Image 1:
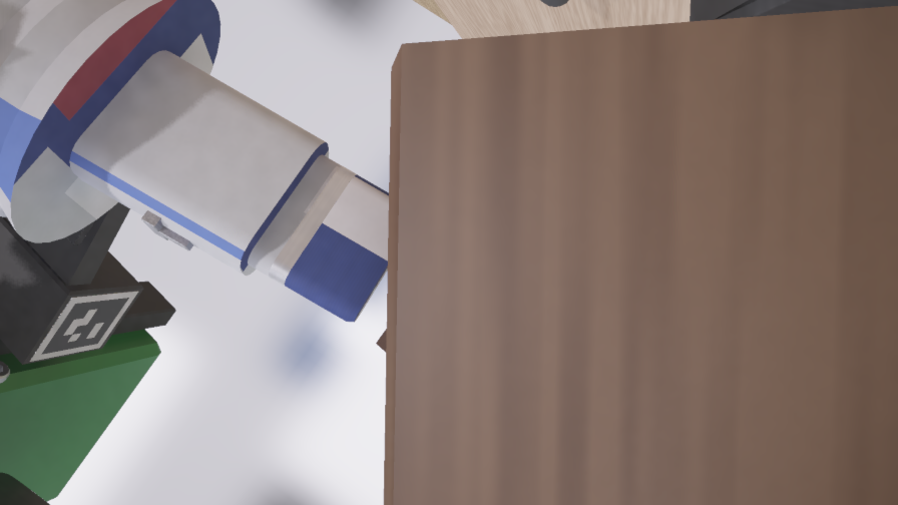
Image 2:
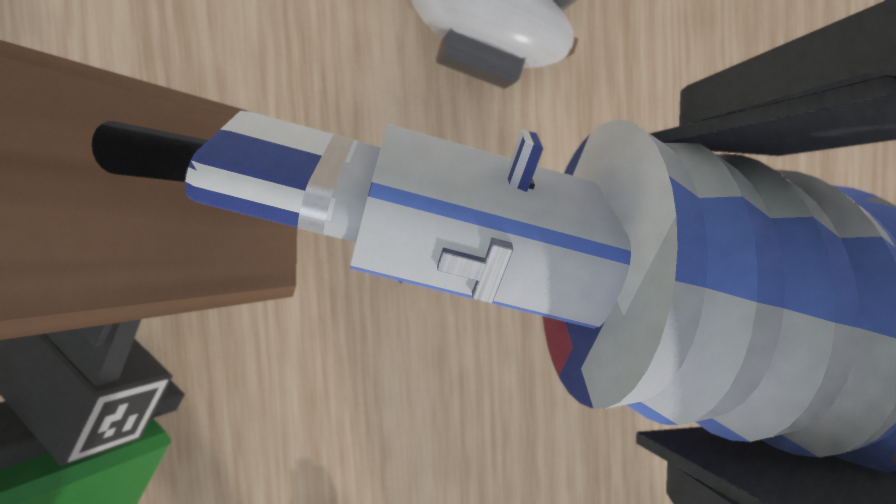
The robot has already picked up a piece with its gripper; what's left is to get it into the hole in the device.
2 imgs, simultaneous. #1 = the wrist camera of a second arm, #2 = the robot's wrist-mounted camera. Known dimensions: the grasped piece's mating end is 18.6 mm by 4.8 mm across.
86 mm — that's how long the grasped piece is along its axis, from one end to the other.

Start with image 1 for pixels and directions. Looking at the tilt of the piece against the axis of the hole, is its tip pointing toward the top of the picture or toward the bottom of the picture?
Down
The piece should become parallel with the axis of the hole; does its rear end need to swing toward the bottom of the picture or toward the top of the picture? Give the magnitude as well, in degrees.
Down, 28°
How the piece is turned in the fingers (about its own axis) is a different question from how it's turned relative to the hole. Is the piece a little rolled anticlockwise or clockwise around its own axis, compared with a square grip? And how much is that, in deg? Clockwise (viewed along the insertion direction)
Anticlockwise, 27°
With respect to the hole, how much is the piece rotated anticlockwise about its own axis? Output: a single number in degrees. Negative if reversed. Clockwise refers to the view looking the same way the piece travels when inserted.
24
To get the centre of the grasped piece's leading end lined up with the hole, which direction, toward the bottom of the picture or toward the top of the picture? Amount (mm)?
Up, 0.1 mm
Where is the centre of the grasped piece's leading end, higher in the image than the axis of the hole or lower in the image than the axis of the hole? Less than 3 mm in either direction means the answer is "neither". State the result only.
neither
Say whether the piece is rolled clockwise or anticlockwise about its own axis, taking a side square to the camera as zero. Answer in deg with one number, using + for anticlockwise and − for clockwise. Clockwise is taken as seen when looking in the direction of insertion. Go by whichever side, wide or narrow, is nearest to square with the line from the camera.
14
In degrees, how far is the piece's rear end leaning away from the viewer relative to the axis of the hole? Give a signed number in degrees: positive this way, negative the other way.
-16
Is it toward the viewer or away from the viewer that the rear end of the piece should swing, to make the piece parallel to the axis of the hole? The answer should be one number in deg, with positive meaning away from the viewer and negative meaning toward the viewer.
16
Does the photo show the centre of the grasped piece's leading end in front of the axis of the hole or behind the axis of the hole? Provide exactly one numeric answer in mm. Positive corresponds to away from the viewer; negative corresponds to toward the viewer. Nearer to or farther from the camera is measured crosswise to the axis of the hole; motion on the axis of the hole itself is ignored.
0.5
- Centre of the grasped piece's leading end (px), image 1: (387, 267)
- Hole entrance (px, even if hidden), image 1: (430, 267)
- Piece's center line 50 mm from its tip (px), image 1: (76, 86)
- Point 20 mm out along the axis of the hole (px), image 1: (297, 263)
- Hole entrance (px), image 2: (172, 156)
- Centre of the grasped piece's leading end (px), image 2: (217, 150)
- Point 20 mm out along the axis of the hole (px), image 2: (332, 151)
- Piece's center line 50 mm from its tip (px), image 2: (662, 267)
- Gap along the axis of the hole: 6.3 mm
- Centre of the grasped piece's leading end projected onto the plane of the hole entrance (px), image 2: (171, 152)
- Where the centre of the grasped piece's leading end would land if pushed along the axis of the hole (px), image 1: (431, 268)
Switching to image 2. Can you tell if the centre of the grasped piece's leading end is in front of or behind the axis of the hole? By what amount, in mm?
In front, 0.1 mm
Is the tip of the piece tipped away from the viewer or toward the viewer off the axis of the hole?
Toward
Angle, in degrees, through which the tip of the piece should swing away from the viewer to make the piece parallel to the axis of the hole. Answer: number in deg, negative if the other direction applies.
28
